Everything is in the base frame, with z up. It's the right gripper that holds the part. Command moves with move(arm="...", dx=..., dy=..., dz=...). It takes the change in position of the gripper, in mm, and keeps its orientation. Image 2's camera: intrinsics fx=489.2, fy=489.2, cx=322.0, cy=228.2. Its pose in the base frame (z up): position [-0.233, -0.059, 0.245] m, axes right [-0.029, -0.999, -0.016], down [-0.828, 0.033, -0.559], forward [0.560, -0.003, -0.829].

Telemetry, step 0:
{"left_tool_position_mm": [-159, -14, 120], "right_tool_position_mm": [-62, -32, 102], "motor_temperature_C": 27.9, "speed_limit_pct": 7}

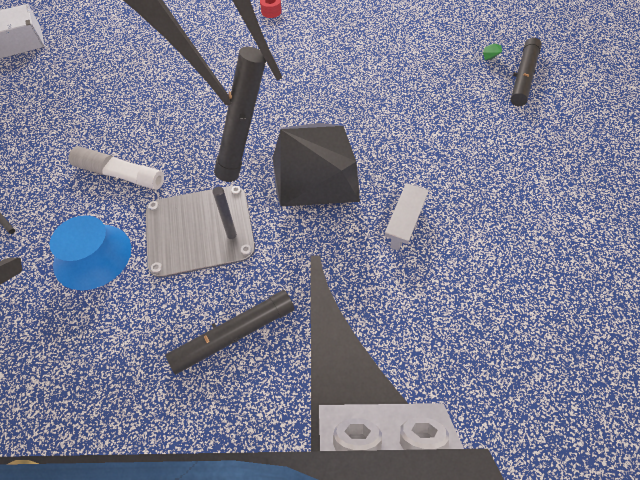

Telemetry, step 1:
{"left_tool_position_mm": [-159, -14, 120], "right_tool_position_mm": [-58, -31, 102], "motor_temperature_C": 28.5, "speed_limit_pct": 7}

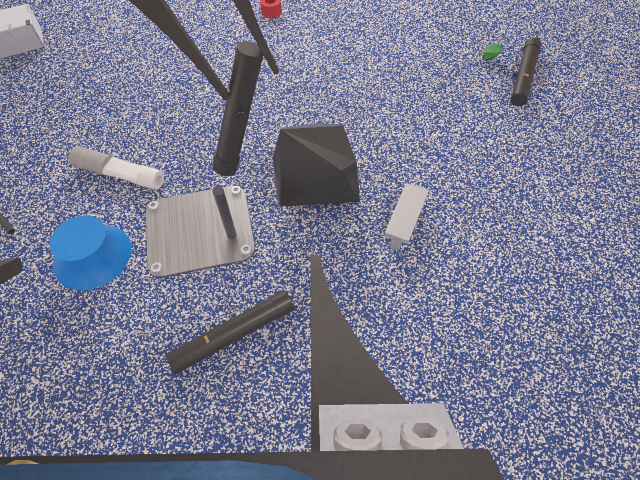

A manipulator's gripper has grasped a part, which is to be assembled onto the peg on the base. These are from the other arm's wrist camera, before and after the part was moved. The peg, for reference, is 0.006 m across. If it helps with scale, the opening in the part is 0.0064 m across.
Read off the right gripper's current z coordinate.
102
